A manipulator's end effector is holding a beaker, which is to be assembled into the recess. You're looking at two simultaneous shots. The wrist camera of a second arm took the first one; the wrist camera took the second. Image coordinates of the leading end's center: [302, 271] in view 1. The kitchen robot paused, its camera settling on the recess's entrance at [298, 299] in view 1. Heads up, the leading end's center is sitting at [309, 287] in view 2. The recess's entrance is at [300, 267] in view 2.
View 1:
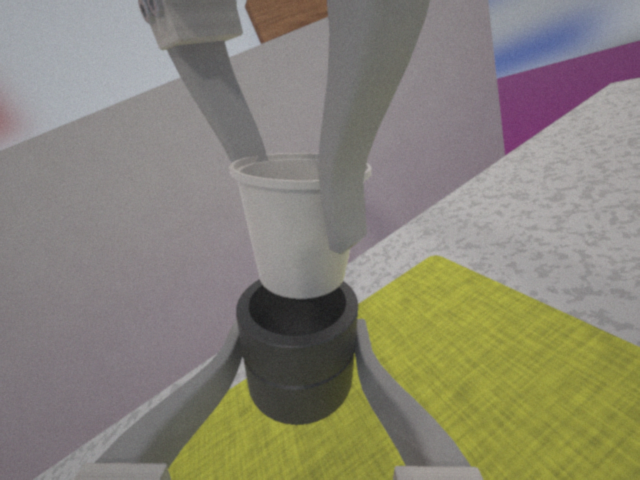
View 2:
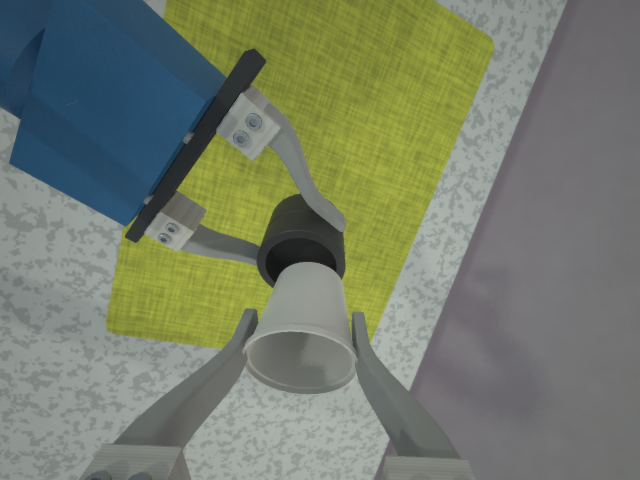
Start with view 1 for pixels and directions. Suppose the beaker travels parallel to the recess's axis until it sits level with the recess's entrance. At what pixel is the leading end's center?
[302, 287]

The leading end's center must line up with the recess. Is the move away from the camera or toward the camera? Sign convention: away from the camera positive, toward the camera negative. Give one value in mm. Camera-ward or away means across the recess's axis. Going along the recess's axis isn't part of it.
-7.5

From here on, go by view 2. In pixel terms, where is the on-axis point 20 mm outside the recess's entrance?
[296, 299]

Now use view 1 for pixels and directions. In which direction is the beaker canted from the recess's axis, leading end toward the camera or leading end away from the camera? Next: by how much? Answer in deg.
1° away

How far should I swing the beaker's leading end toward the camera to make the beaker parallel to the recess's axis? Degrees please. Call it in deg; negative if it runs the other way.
1

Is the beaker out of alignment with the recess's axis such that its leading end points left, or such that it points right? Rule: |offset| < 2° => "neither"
neither

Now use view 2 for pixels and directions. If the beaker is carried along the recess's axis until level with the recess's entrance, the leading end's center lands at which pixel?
[310, 277]

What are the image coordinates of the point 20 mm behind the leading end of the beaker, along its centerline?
[305, 322]

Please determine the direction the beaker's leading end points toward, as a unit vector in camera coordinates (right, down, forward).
[0.06, -0.58, 0.81]

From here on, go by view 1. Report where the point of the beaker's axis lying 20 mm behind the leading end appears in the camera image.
[302, 221]

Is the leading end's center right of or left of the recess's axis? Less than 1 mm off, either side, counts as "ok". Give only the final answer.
right

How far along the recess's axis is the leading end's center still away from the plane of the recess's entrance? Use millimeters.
7.0 mm

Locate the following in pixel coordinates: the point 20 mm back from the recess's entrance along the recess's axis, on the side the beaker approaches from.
[296, 249]
